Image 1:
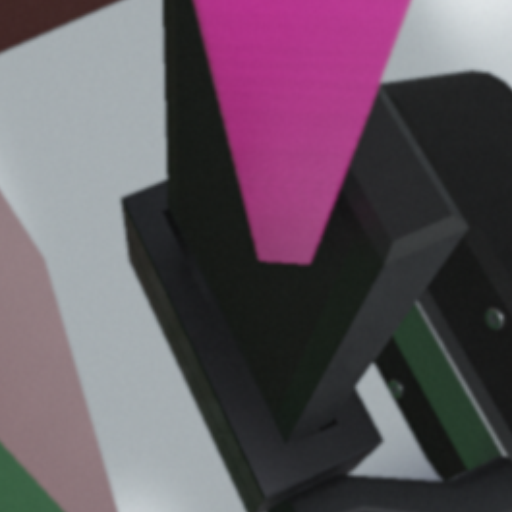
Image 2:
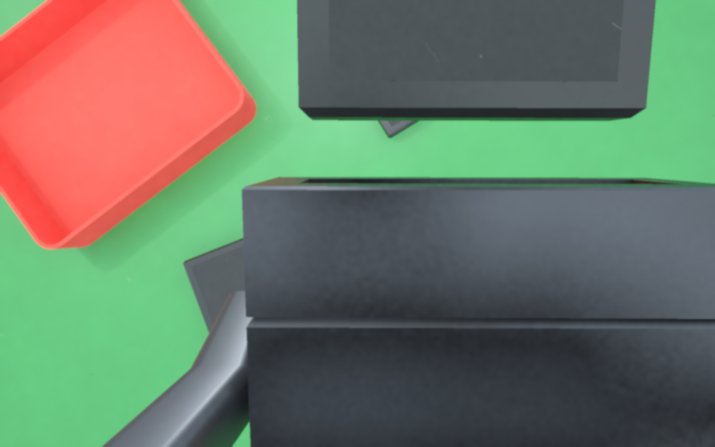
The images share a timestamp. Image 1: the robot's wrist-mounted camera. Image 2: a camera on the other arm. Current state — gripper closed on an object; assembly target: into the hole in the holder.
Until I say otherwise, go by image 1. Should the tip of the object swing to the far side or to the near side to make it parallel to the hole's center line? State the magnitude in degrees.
0 deg

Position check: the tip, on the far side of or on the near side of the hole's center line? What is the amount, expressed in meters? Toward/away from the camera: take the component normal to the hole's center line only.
Near side, 0.003 m

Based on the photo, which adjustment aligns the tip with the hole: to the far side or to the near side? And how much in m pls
Far side, 0.003 m

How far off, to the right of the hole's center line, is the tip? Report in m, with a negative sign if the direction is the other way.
0.000

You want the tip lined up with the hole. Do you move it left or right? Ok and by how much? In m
0.000 m

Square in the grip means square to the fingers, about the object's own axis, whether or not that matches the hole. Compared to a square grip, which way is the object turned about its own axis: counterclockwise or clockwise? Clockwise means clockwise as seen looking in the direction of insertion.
Counterclockwise
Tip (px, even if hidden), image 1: [245, 311]
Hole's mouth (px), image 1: [246, 313]
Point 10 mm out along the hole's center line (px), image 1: [249, 296]
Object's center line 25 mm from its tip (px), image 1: [254, 262]
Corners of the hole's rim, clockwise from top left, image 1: [162, 211], [216, 188], [338, 423], [279, 451]
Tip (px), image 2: [464, 119]
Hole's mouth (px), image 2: [479, 181]
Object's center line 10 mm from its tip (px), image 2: [467, 51]
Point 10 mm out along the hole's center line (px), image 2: [481, 114]
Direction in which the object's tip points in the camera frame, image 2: [0.00, 0.99, 0.14]
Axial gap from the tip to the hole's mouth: 0.009 m
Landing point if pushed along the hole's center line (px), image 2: [462, 180]
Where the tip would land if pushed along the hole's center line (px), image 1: [241, 326]

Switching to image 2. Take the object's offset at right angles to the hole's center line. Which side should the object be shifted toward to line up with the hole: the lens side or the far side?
the lens side

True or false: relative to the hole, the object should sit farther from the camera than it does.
False
